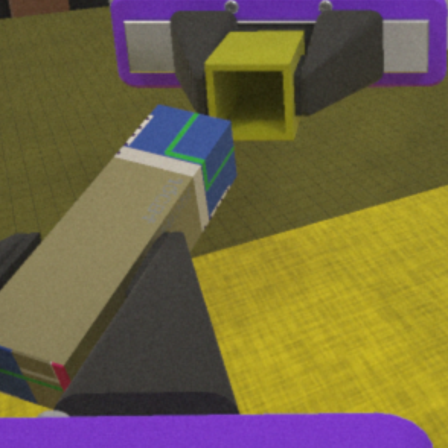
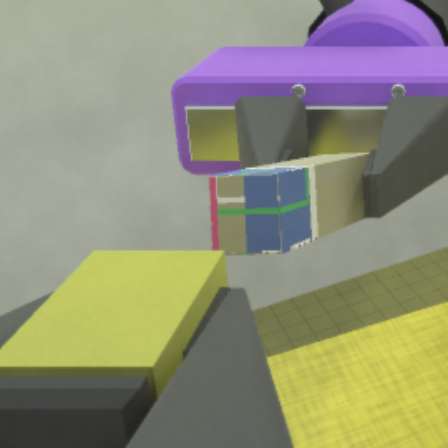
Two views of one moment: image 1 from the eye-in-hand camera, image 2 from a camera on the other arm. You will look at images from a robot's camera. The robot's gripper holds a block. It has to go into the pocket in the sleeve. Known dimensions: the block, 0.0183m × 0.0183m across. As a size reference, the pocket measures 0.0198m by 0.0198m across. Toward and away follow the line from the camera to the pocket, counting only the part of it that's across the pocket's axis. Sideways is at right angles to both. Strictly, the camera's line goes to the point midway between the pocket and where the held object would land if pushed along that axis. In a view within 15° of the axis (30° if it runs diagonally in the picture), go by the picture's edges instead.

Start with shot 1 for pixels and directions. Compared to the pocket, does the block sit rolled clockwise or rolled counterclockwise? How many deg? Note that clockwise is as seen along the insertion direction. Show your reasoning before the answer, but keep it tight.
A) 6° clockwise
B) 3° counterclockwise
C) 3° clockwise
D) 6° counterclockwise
Across its tip, its midline runs from (164, 131) to (234, 148)
Matched to the pocket, that would run from (165, 134) to (234, 145)
So it's rolled about 6° clockwise
=> A
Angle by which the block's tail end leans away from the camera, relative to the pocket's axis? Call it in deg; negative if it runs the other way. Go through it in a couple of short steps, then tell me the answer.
If it were straight, the block would be seen about 30° from end-on
It's seen about 53° from end-on
Its tail end leans 53 - 30 = 23° away from the camera, so its tip points toward the camera
=> 23
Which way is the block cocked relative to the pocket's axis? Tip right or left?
right
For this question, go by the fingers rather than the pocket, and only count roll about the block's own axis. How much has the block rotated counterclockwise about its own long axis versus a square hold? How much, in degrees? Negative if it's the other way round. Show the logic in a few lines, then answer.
Across its tip, its midline runs from (164, 131) to (234, 148)
Square in the fingers, that would run from (164, 133) to (234, 146)
So it's rolled about 4° clockwise
=> -4
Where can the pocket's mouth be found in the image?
(249, 102)
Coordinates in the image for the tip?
(199, 140)
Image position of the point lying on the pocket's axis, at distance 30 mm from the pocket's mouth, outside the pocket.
(224, 150)
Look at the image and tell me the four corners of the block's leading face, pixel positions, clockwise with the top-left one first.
(159, 103), (231, 120), (237, 175), (169, 158)
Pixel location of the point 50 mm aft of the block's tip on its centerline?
(63, 329)
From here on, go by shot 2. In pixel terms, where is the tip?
(244, 214)
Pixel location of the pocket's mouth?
(167, 305)
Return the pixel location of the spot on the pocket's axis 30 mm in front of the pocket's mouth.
(219, 227)
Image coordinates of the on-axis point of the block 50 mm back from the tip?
(337, 186)
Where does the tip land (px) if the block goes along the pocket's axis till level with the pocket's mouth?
(196, 291)
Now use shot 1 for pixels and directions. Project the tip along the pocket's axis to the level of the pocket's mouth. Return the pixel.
(228, 93)
